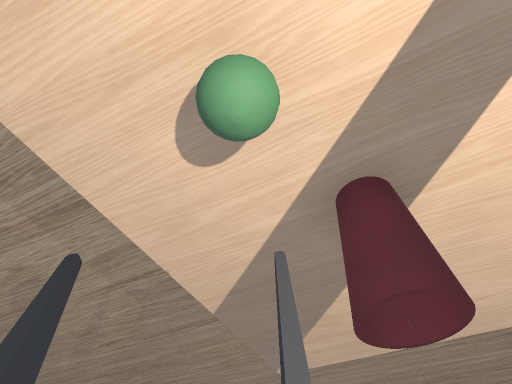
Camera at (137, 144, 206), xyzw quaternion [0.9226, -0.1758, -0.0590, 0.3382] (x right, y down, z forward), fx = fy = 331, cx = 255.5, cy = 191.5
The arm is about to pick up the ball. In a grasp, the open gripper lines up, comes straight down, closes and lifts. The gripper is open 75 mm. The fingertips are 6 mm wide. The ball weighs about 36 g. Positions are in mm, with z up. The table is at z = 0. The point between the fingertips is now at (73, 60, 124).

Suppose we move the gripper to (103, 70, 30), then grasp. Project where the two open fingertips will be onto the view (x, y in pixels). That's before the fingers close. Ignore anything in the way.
(177, 102) and (309, 101)

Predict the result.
It's held firmly, and lifts cleanly.

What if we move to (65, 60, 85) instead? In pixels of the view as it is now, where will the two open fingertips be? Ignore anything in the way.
(99, 197) and (255, 195)

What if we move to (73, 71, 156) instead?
(12, 322) and (268, 319)

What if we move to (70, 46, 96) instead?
(118, 230) and (276, 228)

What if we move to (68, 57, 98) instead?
(99, 219) and (264, 217)

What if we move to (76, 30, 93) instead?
(149, 242) and (296, 240)

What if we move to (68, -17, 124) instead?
(171, 345) and (313, 344)

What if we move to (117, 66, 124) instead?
(172, 217) and (389, 214)

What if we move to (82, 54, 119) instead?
(115, 250) and (301, 248)
